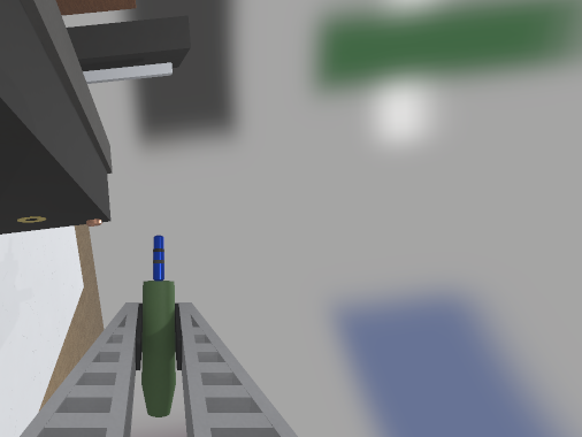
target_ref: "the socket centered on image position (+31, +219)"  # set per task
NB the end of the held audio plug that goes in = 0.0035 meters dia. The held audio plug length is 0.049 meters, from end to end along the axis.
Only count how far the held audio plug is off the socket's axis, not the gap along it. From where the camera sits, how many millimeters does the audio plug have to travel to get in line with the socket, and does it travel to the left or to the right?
40 mm, to the left

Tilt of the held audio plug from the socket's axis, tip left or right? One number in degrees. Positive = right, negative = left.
7

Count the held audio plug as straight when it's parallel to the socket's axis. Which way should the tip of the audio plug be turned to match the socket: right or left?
Left

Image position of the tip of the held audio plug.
(158,235)

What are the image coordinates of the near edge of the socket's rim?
(30,218)

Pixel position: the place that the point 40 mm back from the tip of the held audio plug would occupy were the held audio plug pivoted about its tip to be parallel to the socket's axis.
(175,374)

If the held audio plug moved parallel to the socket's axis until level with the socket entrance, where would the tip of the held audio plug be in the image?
(155,206)

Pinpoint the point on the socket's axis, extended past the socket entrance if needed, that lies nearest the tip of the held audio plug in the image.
(32,250)
